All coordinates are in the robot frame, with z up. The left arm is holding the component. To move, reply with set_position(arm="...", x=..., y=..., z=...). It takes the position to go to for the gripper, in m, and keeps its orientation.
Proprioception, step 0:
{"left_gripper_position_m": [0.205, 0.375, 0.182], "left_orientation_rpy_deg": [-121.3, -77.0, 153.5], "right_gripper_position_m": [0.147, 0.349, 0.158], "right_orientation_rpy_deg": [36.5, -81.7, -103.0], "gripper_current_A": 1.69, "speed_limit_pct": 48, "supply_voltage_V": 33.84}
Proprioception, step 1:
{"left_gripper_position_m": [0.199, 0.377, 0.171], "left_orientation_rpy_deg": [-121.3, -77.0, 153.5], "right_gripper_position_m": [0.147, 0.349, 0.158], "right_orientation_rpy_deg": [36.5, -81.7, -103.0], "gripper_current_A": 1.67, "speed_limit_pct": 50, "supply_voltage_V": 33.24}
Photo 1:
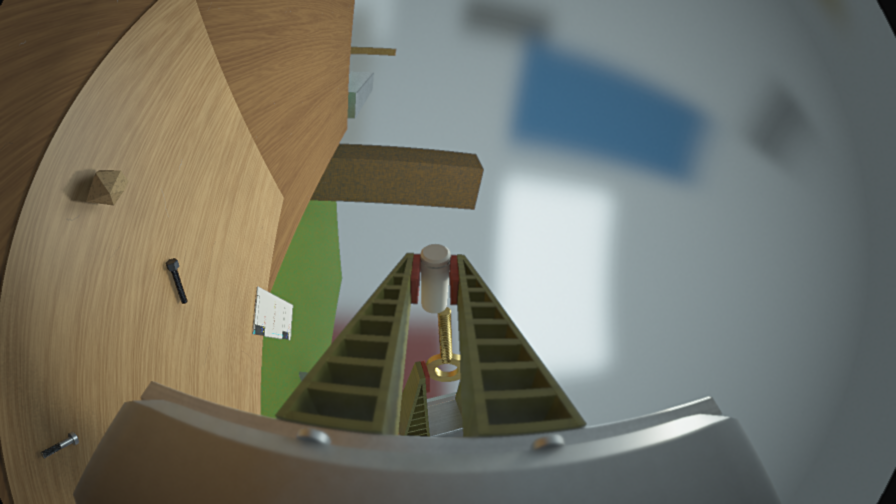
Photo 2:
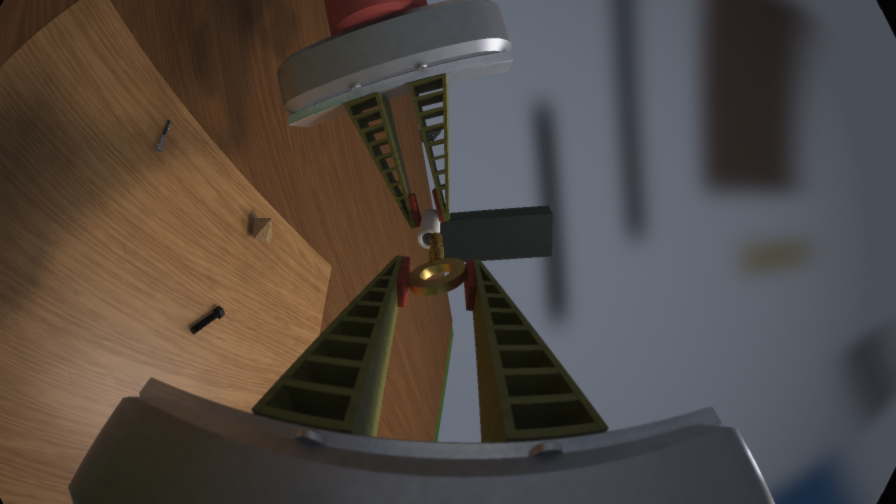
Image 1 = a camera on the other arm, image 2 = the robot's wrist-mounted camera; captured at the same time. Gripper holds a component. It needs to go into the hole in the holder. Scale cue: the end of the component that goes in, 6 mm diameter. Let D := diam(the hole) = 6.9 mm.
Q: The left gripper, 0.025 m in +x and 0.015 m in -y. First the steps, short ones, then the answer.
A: Now at [0.199, 0.377, 0.171]
Move by [0.025, -0.015, 0.000]
x: 0.199 + 0.025 = 0.224
y: 0.377 - 0.015 = 0.362
z: 0.171 + 0.000 = 0.171
So: set_position(arm="left", x=0.224, y=0.362, z=0.171)
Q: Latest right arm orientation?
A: [36.5, -81.7, -103.0]
